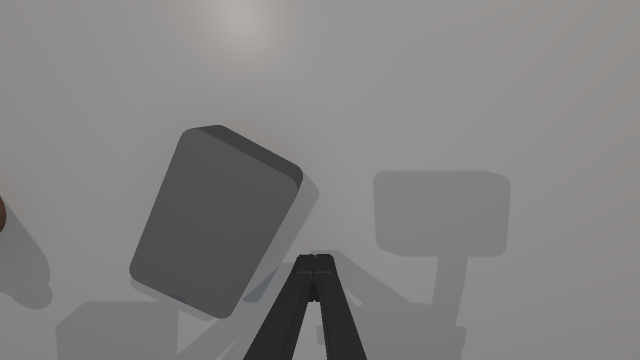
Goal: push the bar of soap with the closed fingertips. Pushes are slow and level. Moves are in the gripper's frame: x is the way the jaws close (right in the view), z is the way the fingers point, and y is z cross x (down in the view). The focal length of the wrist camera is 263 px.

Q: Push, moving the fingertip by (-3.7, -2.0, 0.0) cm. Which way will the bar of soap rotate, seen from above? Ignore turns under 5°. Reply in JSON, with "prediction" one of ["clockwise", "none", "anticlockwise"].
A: {"prediction": "none"}

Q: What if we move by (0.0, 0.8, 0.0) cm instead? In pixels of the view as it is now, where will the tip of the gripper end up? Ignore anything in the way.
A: (316, 279)
